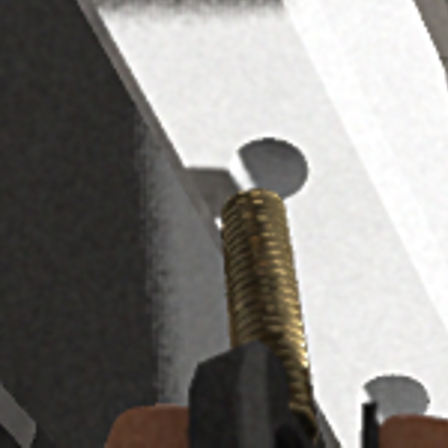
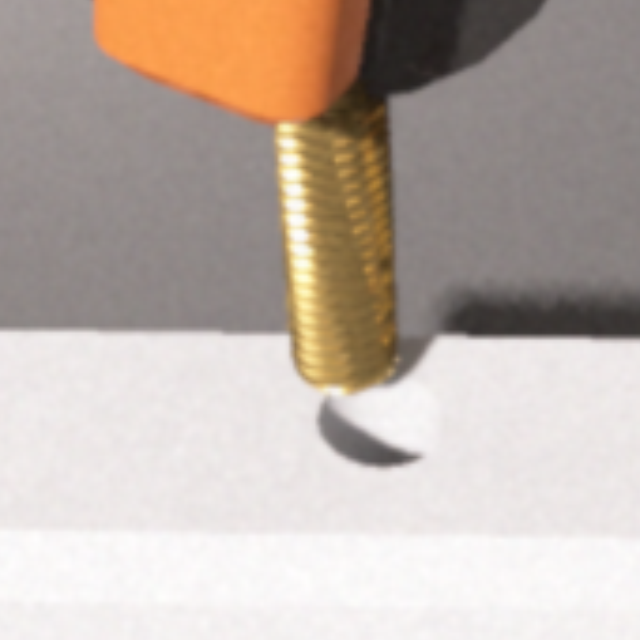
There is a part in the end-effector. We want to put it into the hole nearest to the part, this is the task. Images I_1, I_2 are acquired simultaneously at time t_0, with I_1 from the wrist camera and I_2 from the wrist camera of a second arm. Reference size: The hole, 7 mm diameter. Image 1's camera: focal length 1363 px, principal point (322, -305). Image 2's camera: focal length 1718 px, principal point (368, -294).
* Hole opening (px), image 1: (269, 170)
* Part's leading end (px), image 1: (253, 213)
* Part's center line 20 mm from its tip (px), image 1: (275, 407)
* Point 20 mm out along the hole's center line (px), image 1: (258, 354)
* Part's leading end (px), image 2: (344, 355)
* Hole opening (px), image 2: (381, 419)
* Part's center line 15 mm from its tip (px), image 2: (333, 138)
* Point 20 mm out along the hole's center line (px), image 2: (392, 95)
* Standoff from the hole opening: 2 mm
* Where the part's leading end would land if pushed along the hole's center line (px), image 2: (344, 389)
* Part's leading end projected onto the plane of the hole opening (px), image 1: (254, 195)
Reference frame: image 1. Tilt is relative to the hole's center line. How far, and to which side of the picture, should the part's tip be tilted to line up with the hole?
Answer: 7° to the right
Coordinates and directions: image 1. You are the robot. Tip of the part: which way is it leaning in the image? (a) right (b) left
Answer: b
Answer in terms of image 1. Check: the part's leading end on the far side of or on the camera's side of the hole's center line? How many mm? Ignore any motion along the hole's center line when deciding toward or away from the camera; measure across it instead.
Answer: Far side, 3 mm
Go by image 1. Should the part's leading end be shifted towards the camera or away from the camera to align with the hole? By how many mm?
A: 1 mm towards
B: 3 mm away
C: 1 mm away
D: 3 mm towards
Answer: D
